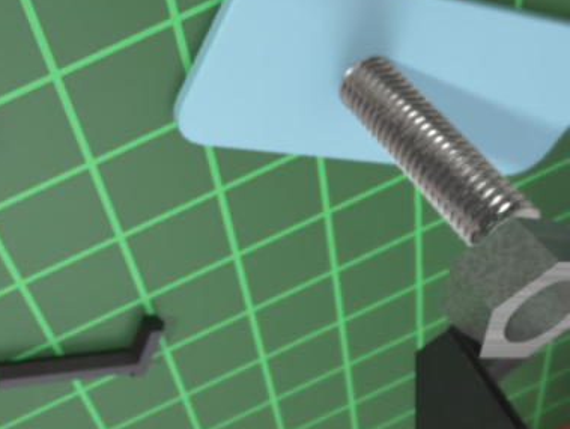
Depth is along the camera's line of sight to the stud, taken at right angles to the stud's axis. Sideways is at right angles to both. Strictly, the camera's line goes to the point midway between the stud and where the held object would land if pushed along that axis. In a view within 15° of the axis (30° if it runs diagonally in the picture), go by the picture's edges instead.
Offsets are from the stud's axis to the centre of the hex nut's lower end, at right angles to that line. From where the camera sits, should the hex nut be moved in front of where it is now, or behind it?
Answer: behind
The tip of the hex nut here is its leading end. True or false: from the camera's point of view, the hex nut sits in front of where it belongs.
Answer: True
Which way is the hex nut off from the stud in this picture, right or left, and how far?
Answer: Left, 4.3 mm
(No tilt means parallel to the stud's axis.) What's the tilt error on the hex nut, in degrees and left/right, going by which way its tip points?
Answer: 1.6° left
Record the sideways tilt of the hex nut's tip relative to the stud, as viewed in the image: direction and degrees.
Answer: Left, 1.6°
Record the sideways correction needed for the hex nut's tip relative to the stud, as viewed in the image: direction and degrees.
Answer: Right, 1.6°
